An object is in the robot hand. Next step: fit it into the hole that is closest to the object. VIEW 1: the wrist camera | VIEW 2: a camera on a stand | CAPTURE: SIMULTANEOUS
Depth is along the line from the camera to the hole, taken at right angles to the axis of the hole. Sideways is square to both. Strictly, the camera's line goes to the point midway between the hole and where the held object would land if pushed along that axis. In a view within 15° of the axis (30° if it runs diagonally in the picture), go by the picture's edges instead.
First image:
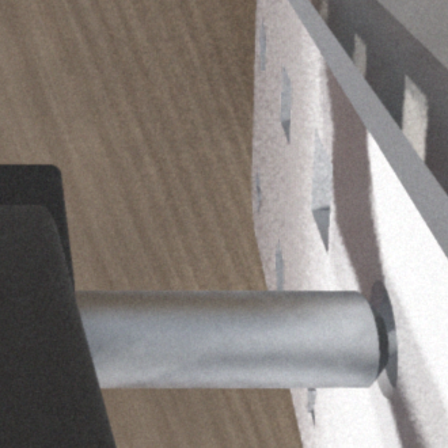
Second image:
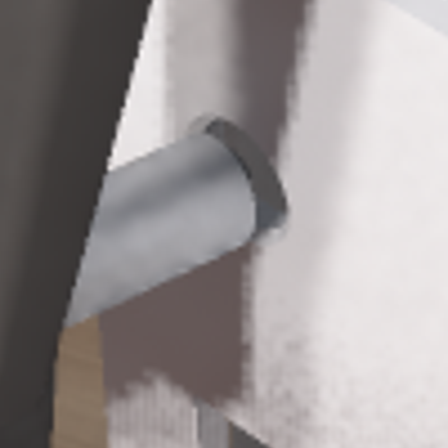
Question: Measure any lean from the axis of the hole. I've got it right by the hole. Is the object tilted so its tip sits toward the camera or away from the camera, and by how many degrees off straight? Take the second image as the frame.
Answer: Tip away from the camera, 4.7°

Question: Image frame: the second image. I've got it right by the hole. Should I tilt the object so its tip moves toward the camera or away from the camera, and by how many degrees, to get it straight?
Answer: Tip toward the camera, 4.7°

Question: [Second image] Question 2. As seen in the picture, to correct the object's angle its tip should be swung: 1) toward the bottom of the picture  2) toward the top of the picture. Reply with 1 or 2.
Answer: 2
